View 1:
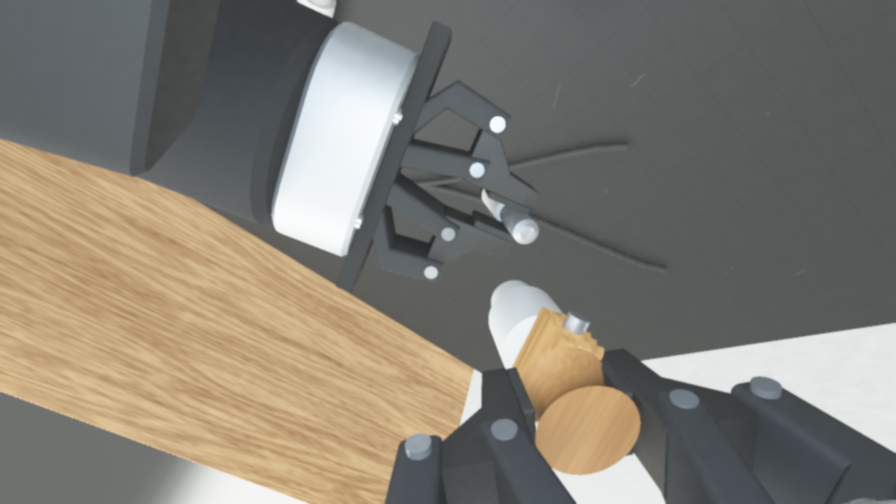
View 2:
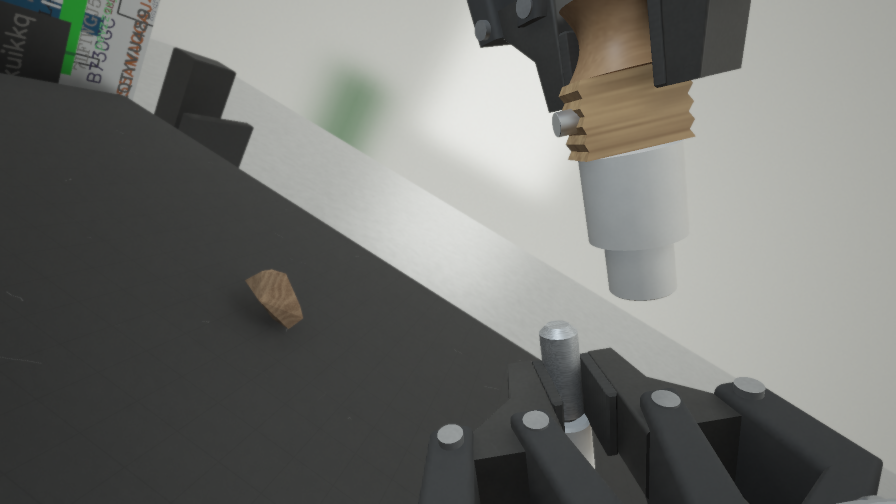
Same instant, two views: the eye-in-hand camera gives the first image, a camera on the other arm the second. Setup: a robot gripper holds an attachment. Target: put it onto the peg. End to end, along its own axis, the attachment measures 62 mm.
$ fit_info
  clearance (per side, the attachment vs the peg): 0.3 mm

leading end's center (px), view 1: (512, 300)
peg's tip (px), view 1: (527, 233)
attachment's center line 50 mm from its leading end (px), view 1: (565, 393)
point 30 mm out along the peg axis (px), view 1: (562, 274)
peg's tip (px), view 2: (557, 324)
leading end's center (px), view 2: (642, 288)
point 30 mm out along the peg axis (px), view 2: (543, 190)
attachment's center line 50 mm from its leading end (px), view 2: (619, 61)
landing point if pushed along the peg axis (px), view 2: (643, 302)
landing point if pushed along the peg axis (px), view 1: (509, 295)
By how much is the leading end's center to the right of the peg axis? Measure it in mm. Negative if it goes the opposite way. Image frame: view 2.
+18.8
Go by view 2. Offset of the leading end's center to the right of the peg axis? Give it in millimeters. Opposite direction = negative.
+18.8
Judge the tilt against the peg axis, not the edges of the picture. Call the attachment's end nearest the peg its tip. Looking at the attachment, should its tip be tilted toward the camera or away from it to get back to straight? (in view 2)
toward
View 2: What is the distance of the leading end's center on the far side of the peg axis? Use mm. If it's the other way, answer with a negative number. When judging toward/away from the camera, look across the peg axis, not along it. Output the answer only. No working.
+12.4
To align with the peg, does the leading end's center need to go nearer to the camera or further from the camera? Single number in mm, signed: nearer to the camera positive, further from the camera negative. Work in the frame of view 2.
+12.4
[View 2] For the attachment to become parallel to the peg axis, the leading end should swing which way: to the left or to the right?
left
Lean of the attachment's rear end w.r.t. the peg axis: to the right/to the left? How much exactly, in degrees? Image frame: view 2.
left, 3°
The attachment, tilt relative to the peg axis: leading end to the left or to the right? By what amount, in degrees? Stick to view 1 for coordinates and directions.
right, 2°
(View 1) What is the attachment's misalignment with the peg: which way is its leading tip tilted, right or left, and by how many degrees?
Right, 2 degrees
